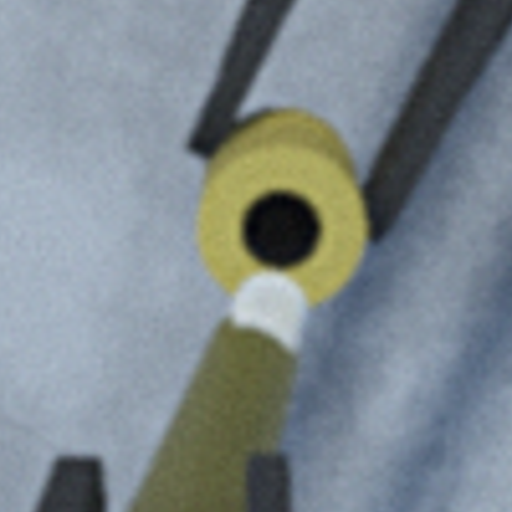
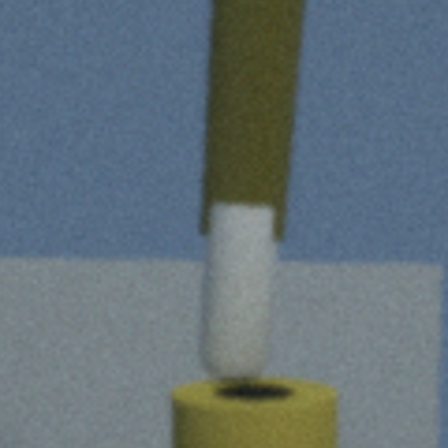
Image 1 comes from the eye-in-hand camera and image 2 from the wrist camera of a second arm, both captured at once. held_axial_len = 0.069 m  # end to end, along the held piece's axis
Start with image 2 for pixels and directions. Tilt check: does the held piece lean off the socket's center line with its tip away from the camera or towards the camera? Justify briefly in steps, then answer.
If it were straight, the held piece would be seen about 79° from end-on
It's seen about 84° from end-on
Its back end leans 84 - 79 = 5° away from the camera, so its tip points towards the camera
Answer: towards
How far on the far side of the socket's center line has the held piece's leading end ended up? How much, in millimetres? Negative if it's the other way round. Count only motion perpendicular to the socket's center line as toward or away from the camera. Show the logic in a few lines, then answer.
Image 2: tip at [232, 374], socket at [254, 392]
Image 1: tip at [271, 304], socket at [280, 230]
Let g be the gap along the axis, d the offset away from image 2's camera, and s the offset to the right in image 2
s ≈ -2.0 mm
In image 2 it looks 1.7 mm out along the axis: 0.98 g + 0.2 d = 1.7
In image 1 it looks 6.7 mm out along the axis: 0.21 g + 0.89 d - 0.41 s = 6.7
Solving: g = 0.4 mm, d = 6.5 mm
Answer: 6.5
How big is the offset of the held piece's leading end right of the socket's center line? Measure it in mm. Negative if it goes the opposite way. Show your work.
Tip at [232, 374], socket at [254, 392]
Gap along the axis ≈ 0.4 mm
Pushed straight in, it lands at [232, 378]
Its miss has a component of 21.8 px left
Scale that way ≈ 10.8 px/mm
Offset = 21.8 / 10.8 = 2.0 mm
Answer: -2.0
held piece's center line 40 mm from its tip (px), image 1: [216, 461]
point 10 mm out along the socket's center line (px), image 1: [281, 254]
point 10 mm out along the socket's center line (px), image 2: [254, 282]
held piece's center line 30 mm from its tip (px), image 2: [254, 48]
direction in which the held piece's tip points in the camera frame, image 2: [-0.07, 0.98, 0.16]
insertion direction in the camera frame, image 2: [0.00, 0.97, 0.24]
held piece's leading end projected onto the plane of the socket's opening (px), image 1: [271, 303]
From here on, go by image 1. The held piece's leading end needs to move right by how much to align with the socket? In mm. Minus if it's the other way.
0.7
